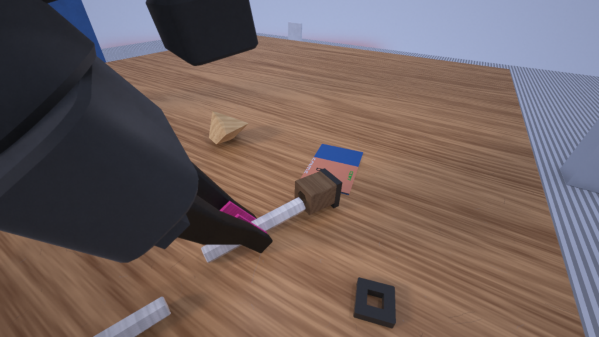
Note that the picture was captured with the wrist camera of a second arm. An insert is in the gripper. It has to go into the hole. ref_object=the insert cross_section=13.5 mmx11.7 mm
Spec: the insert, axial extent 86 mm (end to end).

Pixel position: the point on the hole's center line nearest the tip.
(298, 199)
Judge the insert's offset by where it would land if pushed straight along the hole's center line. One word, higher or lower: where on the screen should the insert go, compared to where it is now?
higher
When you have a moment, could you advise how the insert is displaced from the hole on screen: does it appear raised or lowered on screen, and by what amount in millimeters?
Lowered, 4.6 mm
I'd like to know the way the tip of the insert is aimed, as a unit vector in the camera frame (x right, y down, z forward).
[0.84, -0.39, 0.39]
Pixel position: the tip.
(301, 203)
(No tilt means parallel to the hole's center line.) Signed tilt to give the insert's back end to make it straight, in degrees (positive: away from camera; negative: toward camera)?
-5.0°
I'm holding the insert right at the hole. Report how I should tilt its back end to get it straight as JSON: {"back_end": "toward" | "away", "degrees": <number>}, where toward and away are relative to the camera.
{"back_end": "toward", "degrees": 5.0}
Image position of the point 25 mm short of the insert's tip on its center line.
(276, 217)
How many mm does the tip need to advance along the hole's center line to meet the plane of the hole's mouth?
3.9 mm
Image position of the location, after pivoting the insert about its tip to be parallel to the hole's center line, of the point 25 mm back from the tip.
(276, 215)
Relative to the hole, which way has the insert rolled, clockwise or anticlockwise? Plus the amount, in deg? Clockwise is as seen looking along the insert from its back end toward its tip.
Unclear from this view: probably between 23.0° clockwise and 7.0° anticlockwise. I'd look again from closer, or from another side.
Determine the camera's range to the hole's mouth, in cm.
22.6 cm
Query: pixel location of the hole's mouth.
(302, 197)
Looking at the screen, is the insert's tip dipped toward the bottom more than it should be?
No
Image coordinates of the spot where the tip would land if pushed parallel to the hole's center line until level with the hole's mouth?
(305, 202)
